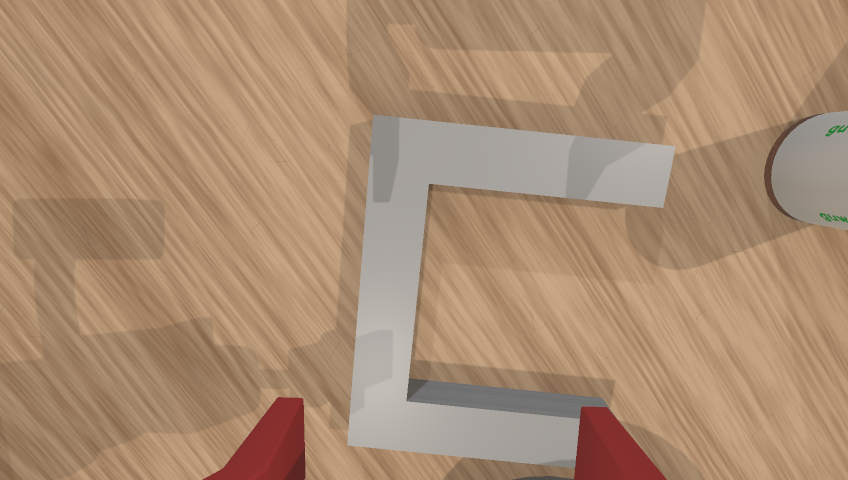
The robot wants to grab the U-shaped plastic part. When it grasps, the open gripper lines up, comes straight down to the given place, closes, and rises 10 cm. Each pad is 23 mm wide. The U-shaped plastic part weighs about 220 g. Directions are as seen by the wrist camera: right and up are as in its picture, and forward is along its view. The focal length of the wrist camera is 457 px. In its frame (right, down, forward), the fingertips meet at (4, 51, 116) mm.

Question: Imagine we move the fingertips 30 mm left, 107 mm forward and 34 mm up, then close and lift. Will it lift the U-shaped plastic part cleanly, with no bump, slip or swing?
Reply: Yes

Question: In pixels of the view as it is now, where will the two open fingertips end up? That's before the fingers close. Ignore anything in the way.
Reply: (301, 273) and (442, 277)

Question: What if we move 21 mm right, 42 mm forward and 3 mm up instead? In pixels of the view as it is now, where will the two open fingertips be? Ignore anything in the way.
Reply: (398, 376) and (598, 382)

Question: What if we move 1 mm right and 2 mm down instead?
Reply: (309, 448) and (581, 456)
